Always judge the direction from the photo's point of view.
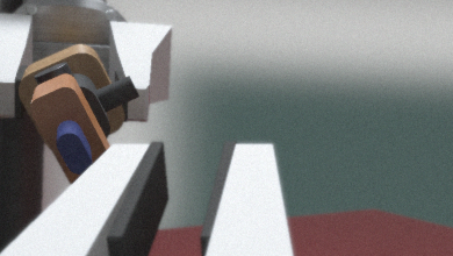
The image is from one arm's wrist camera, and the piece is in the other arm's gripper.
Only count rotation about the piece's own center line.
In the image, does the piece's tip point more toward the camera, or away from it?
Toward
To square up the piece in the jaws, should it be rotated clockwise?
Yes
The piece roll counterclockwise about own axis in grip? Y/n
Yes
